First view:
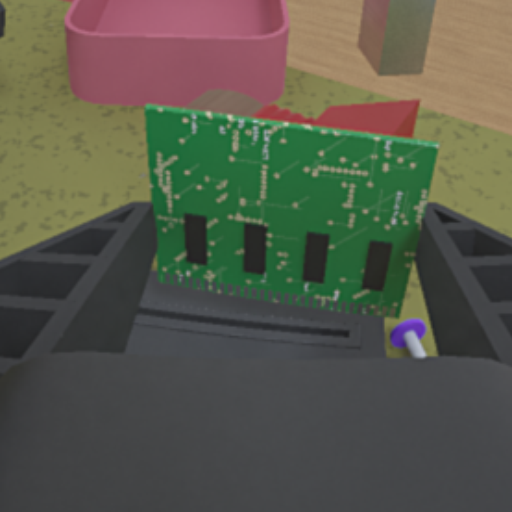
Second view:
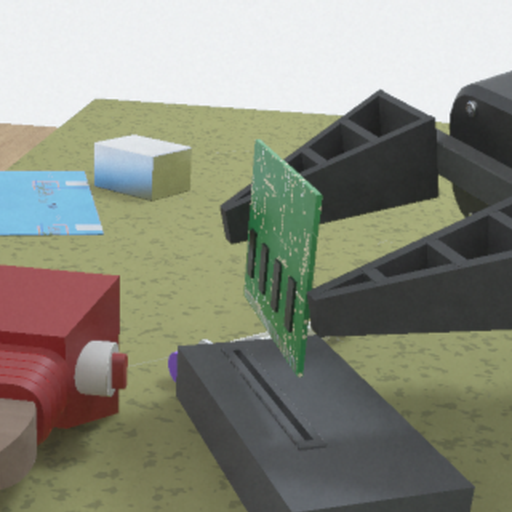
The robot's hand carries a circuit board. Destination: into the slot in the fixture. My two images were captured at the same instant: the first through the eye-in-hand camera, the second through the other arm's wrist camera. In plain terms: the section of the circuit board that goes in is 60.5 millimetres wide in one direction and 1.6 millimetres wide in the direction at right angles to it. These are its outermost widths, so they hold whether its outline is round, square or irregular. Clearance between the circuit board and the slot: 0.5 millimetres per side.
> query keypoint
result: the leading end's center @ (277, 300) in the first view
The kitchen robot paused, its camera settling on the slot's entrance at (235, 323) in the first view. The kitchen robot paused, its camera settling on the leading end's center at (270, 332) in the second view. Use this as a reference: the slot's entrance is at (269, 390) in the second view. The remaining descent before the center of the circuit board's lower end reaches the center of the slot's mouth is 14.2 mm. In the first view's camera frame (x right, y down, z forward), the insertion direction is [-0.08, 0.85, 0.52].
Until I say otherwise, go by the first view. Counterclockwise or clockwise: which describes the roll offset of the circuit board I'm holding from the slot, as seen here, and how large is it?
Clockwise, 5.2°.

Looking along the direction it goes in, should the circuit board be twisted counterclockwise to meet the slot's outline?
Yes.
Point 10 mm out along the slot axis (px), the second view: (272, 360)
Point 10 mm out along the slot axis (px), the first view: (236, 297)

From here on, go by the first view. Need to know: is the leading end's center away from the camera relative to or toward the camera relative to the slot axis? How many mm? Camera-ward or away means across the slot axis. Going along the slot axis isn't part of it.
3.8 mm toward

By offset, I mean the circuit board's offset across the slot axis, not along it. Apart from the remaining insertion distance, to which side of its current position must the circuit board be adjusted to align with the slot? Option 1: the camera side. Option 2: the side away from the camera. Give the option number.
2
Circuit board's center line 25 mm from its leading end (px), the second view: (277, 254)

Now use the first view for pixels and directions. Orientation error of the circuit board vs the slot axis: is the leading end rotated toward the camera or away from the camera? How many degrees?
0.1 deg toward

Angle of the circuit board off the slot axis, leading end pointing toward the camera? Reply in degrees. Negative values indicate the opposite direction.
+0.1
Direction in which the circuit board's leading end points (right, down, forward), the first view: [-0.07, 0.85, 0.52]

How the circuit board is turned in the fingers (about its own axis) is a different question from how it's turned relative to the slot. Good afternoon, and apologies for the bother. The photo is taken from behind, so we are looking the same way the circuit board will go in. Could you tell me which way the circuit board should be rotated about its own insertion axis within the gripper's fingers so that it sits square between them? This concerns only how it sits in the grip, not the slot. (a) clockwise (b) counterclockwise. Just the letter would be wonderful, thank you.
b

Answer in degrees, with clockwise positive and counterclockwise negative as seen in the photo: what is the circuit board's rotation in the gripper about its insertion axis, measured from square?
+8.1°

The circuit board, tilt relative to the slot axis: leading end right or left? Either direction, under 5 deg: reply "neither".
neither

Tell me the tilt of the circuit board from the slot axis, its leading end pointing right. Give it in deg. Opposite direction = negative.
+1.1
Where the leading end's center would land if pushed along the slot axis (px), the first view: (274, 336)
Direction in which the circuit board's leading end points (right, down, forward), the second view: [-0.06, 0.89, 0.45]
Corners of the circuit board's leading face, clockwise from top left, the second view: (244, 296), (249, 296), (301, 375), (296, 376)
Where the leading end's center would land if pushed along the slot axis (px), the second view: (267, 375)
